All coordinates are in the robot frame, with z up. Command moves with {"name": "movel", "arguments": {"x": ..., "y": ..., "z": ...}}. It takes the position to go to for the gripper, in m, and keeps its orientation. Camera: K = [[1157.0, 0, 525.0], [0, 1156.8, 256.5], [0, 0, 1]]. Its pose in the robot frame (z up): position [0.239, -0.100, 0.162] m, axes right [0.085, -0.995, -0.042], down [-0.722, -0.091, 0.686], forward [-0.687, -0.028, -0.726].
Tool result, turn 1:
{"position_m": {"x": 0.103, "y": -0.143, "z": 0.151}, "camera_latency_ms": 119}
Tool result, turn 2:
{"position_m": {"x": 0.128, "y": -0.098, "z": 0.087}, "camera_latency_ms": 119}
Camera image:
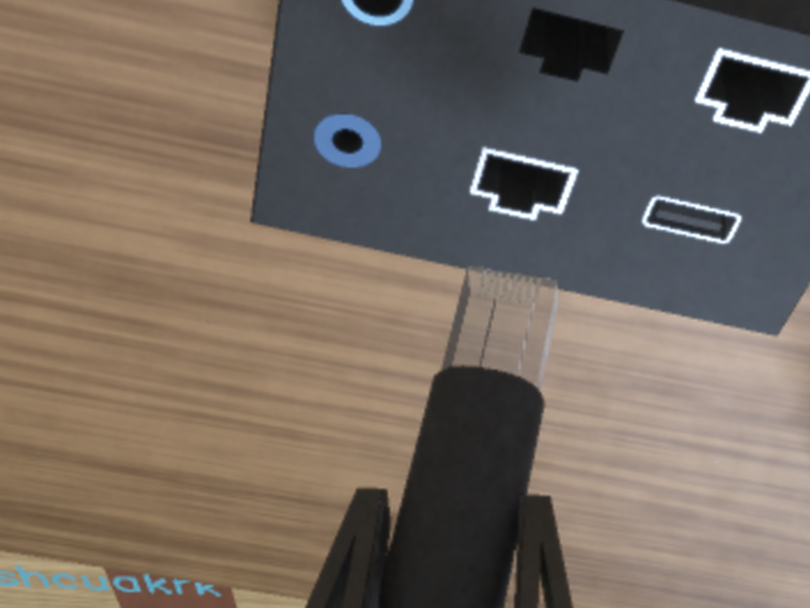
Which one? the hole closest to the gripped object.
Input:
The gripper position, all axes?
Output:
{"x": 0.128, "y": -0.098, "z": 0.087}
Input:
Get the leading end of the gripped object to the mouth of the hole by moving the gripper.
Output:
{"name": "movel", "arguments": {"x": 0.130, "y": -0.098, "z": 0.068}}
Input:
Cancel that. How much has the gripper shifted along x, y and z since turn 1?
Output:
{"x": 0.025, "y": 0.045, "z": -0.064}
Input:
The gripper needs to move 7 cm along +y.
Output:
{"name": "movel", "arguments": {"x": 0.128, "y": -0.028, "z": 0.087}}
